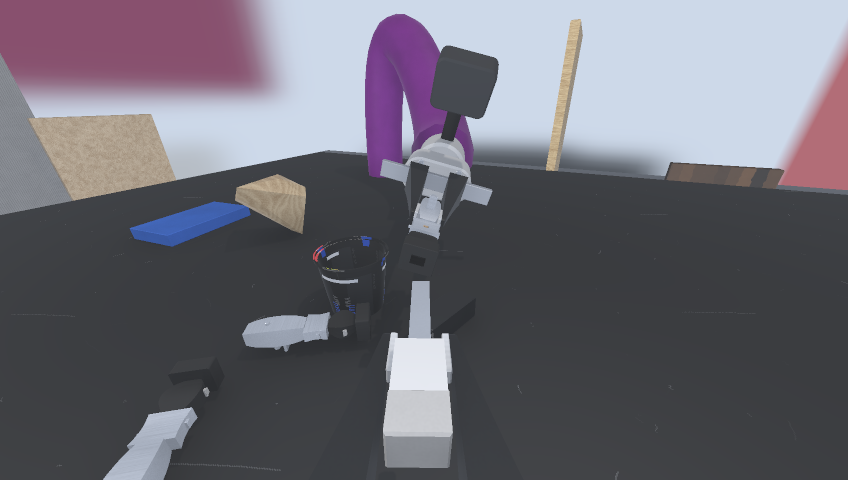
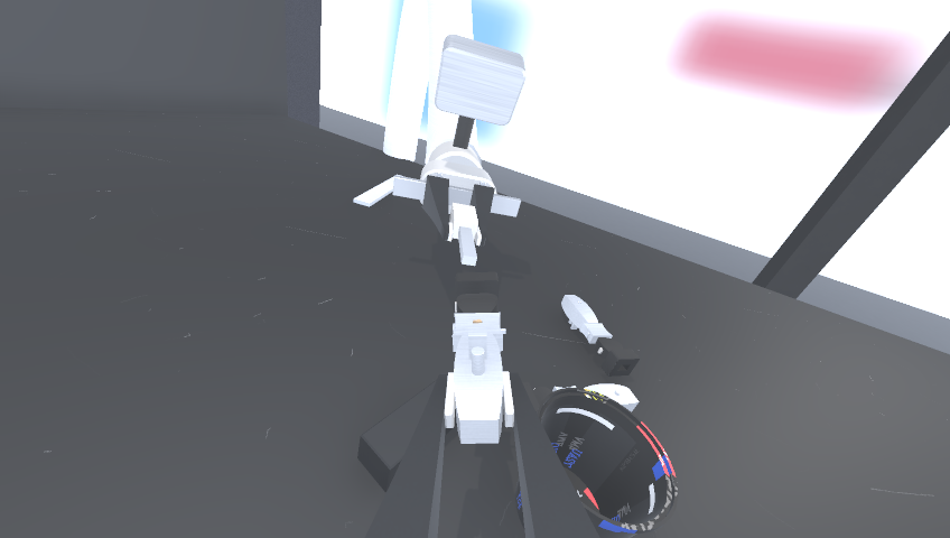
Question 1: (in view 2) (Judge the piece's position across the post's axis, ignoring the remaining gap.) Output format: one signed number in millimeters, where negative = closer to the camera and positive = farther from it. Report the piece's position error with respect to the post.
1.3
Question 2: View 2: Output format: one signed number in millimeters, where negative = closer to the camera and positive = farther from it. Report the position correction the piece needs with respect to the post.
-1.3
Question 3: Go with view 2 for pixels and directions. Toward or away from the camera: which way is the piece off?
Away from the camera
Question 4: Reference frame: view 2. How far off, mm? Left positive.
-1.4 mm
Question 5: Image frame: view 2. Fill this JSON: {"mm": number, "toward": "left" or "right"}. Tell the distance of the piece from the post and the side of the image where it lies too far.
{"mm": 1.4, "toward": "right"}
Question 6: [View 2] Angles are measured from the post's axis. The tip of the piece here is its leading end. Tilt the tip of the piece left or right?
Left
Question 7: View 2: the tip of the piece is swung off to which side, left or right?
right
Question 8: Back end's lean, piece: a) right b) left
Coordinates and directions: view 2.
b
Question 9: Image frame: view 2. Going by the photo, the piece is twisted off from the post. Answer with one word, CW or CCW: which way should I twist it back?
CW
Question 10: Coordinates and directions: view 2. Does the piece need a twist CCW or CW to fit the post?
It needs a 14° twist CW.
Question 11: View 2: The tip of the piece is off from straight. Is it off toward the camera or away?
away
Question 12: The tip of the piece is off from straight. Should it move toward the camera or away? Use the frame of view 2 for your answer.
toward
